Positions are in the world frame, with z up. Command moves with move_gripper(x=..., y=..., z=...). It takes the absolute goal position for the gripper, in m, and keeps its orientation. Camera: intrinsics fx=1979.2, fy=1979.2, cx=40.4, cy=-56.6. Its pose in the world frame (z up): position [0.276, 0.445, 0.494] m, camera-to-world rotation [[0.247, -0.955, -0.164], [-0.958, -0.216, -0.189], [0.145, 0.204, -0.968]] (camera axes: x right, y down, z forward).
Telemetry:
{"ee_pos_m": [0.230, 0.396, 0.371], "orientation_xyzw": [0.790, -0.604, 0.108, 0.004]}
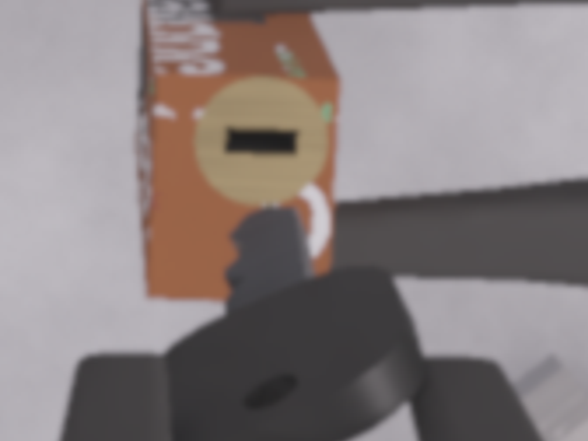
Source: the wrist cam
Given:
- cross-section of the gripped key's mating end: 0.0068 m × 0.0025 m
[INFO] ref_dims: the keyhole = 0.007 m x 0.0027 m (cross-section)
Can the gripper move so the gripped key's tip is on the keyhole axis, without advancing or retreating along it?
move_gripper(x=0.230, y=0.394, z=0.371)
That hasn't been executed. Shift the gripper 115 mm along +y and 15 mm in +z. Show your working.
Now at [0.230, 0.396, 0.371]
Move by [0.000, 0.115, 0.015]
x: 0.230 + 0.000 = 0.230
y: 0.396 + 0.115 = 0.511
z: 0.371 + 0.015 = 0.386
Answer: move_gripper(x=0.230, y=0.511, z=0.386)
